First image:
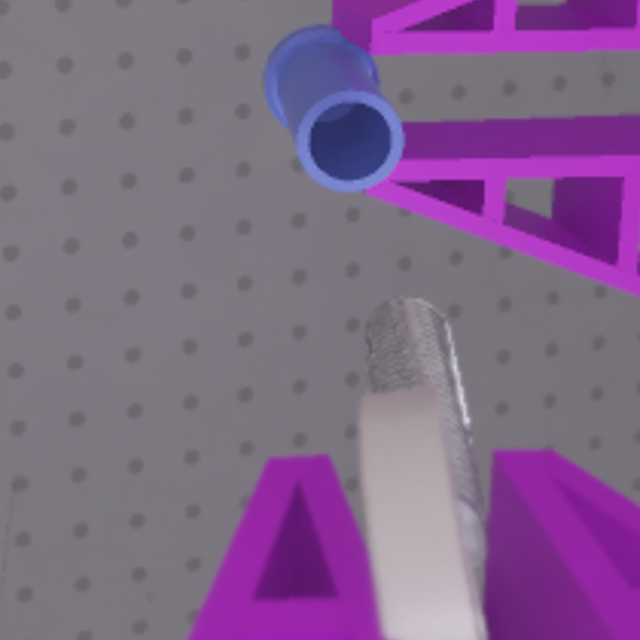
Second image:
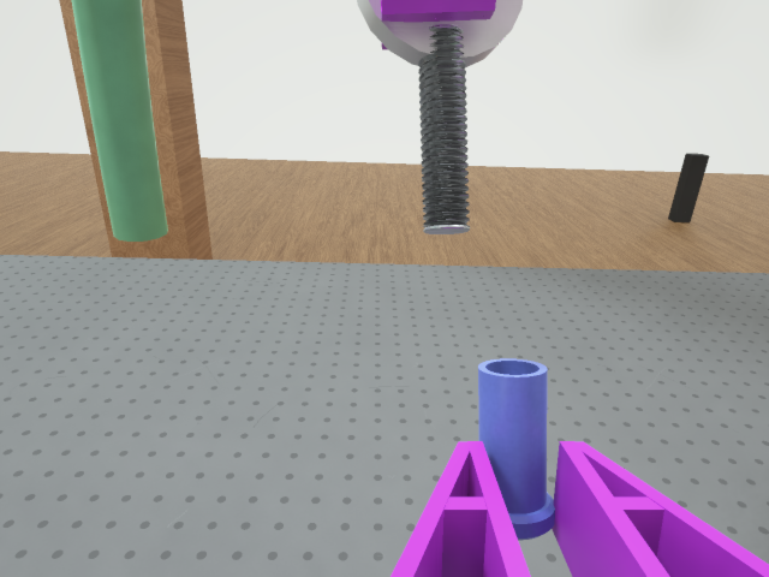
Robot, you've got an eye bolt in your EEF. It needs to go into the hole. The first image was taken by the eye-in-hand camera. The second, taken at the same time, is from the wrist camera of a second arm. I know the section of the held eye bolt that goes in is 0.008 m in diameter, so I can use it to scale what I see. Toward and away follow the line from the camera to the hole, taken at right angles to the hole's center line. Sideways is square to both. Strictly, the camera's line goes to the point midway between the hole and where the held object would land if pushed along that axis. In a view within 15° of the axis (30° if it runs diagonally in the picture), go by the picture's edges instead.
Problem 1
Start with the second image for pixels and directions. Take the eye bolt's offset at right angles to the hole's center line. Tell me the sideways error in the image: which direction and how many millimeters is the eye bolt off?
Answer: Left, 11 mm
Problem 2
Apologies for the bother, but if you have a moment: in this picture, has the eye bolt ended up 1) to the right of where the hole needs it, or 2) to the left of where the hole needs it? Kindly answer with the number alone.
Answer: 2
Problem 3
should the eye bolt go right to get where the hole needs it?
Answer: yes
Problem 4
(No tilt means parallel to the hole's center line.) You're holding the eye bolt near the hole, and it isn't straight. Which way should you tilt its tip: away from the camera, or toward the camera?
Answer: away
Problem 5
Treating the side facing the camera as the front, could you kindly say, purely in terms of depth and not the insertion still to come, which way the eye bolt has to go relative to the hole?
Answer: Toward the back
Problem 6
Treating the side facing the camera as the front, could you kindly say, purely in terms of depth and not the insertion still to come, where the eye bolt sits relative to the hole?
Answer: In front of it
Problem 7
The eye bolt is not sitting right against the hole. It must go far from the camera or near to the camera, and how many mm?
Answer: Far from the camera, by 4 mm.
